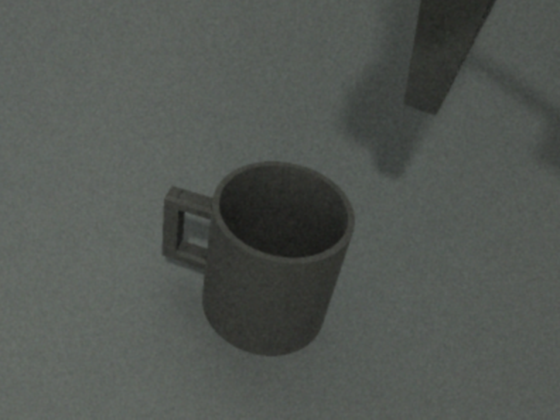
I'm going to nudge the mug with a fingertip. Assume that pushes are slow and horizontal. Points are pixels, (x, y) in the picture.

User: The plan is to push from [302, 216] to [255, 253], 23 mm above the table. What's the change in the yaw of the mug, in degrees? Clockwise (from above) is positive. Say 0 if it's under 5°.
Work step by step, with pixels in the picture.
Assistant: In the picture, it goes mostly left.
The center of mass is at [259, 262]. Projected to the push's height, it's at [257, 276].
The push's line passes above the center of mass.
Pushing left, above the center of mass, turns it counterclockwise.
Answer: -7
